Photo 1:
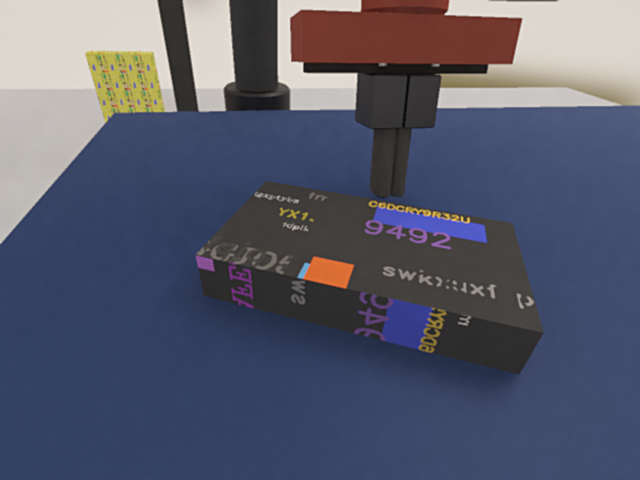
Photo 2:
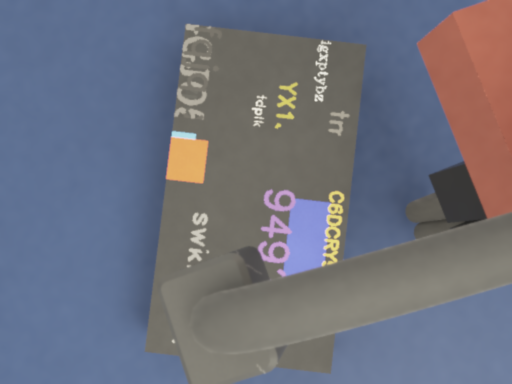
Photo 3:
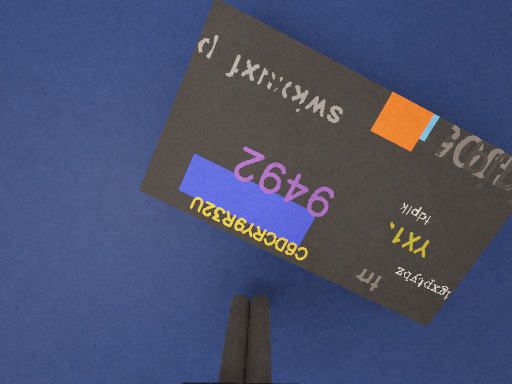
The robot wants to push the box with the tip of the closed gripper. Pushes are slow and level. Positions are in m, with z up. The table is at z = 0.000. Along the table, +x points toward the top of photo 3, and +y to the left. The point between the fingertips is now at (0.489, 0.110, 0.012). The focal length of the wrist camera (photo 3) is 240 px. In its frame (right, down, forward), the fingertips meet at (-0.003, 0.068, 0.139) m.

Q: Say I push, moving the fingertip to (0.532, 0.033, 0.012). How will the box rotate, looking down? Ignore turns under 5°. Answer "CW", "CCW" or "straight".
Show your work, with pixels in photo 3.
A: The push goes from (250, 309) to (394, 241).
In photo 3, it goes mostly right.
The center of mass is at (325, 177).
The push's line passes below the center of mass.
Pushing right, below the center of mass, turns it counterclockwise.
Answer: CCW
